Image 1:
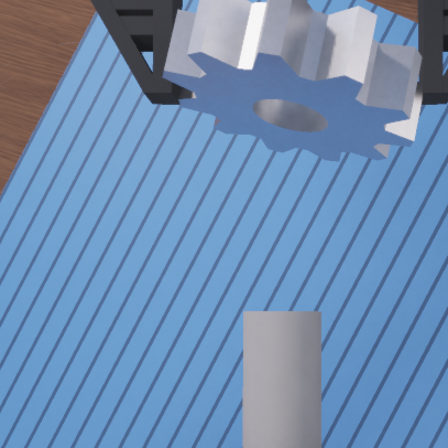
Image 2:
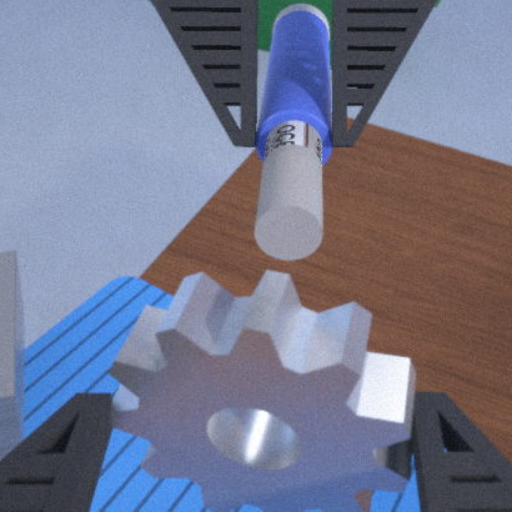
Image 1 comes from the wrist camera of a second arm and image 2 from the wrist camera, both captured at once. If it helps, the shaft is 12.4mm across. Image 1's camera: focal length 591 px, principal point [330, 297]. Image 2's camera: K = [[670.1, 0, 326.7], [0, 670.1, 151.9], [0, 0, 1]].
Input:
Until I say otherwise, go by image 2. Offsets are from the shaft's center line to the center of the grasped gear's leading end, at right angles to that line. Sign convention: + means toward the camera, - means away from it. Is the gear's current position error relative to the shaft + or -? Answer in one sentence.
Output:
The error is -.
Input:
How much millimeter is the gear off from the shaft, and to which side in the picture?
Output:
1.0 mm to the left
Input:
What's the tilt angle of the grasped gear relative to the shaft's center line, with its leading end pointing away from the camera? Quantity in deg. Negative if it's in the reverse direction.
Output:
-3
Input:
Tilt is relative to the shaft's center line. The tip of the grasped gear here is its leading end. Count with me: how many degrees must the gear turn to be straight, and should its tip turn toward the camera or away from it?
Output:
3 degrees, away from the camera.
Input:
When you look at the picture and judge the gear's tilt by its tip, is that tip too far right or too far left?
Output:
The tip is too far right.
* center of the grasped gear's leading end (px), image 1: [290, 116]
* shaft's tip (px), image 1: [282, 311]
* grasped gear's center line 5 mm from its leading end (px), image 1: [296, 87]
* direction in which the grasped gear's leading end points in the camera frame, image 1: [-0.20, 0.98, -0.07]
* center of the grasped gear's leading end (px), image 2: [272, 379]
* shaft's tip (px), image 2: [288, 233]
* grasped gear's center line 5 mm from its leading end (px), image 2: [263, 408]
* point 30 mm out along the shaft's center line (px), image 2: [280, 362]
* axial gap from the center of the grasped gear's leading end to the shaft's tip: 31.9 mm
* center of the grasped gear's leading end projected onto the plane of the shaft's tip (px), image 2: [283, 238]
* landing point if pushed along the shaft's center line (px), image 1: [289, 311]
